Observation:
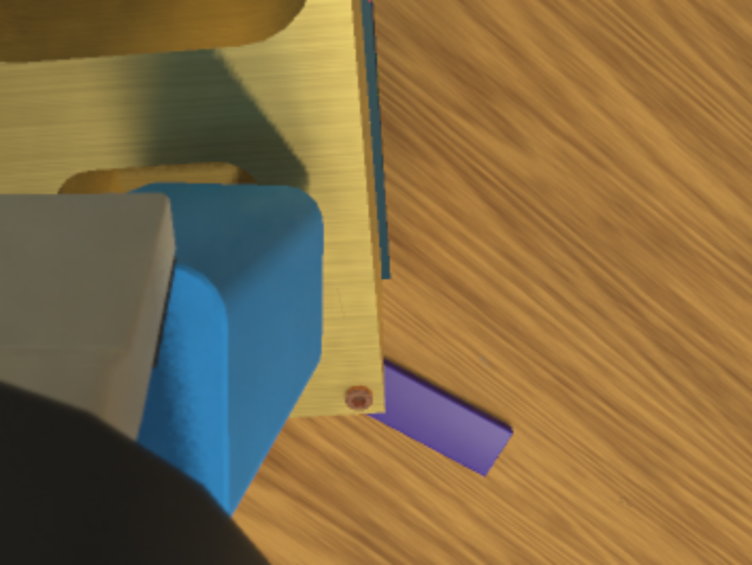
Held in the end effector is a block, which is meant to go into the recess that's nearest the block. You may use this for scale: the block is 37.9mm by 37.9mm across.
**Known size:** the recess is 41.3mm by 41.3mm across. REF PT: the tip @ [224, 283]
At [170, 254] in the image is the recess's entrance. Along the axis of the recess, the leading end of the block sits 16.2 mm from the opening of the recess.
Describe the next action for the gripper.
Tilt the block's rear end 11.7 degrees to the right and 24.2 degrees further from the camera, pivoting on its tip. Turn it 4.0 degrees anticlockwise, as seen from its rear end. Move the block 11.4 mm to the left and 7.2 mm further from the camera. Then push it straight in.

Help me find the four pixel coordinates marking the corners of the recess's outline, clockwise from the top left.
[46, 173], [258, 158], [283, 327], [92, 338]

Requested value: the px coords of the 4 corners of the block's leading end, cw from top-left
[127, 183], [321, 189], [319, 381], [133, 372]

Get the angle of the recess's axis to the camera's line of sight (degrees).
36.2 degrees

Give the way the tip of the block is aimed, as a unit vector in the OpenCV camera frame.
[0.13, -0.25, 0.96]

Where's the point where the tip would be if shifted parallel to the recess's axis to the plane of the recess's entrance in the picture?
[231, 235]

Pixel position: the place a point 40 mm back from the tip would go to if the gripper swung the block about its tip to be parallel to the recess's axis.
[204, 428]

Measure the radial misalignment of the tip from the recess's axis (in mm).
13.5 mm
